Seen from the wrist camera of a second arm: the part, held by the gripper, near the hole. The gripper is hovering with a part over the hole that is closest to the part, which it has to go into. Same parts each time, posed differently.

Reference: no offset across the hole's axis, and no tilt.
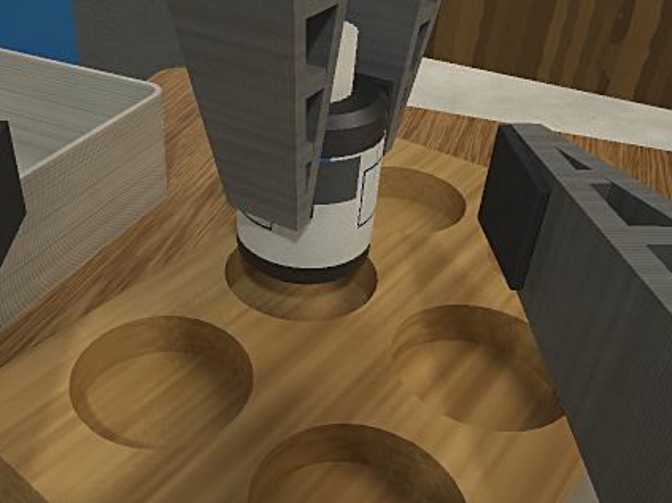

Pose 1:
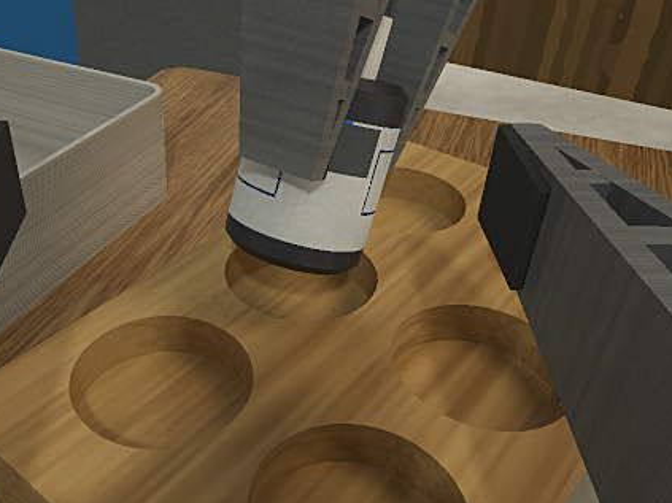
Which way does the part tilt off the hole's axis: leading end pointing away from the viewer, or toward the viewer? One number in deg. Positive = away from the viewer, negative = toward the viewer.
-19
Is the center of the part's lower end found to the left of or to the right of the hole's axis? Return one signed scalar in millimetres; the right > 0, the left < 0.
-2.8
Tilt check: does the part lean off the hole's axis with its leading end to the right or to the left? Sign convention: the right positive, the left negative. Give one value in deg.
-11
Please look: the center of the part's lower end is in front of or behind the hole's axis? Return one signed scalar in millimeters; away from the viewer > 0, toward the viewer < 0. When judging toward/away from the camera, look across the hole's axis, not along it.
-7.7
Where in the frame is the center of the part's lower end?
(289, 250)
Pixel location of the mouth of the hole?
(300, 271)

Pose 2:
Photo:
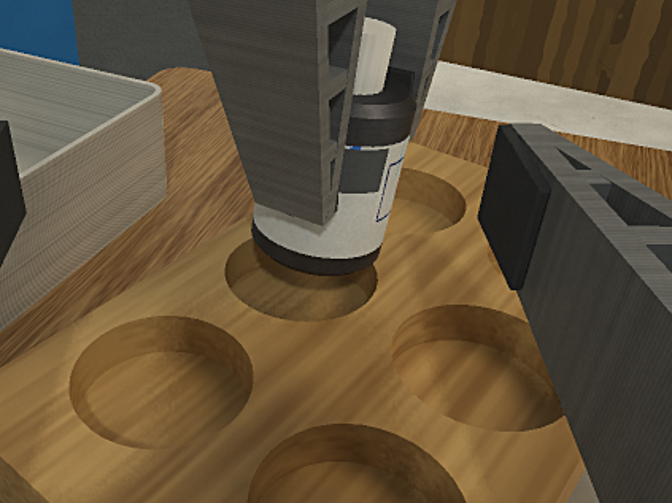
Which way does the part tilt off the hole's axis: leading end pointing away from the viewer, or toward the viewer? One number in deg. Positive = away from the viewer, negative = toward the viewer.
-5
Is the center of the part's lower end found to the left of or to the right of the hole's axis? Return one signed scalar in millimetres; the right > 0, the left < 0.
+2.6
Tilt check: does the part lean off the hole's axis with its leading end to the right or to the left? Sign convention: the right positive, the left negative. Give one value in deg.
-6
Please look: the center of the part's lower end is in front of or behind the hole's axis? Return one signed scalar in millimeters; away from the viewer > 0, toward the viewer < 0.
+2.9
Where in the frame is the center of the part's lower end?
(313, 245)
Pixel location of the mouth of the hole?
(300, 271)

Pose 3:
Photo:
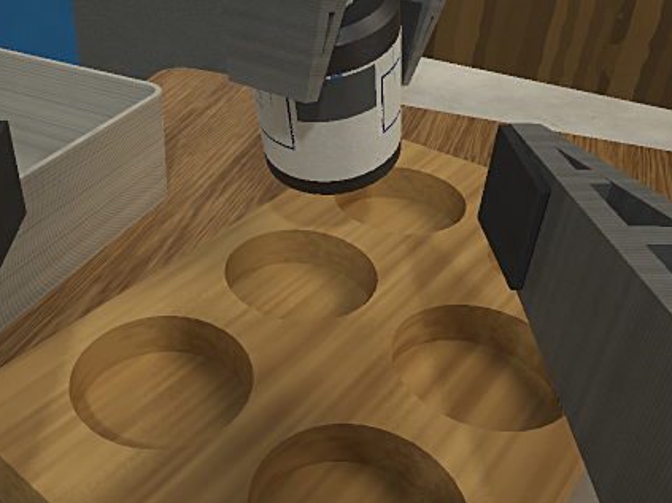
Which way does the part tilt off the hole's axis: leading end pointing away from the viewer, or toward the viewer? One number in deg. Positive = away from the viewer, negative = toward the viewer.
+14
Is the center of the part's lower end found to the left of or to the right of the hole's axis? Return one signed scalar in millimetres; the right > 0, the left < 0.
+5.1
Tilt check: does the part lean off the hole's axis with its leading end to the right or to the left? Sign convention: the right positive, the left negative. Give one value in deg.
+8
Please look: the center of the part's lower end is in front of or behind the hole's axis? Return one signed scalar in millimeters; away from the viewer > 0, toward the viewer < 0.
+9.9
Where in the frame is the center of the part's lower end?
(332, 154)
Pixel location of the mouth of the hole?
(300, 271)
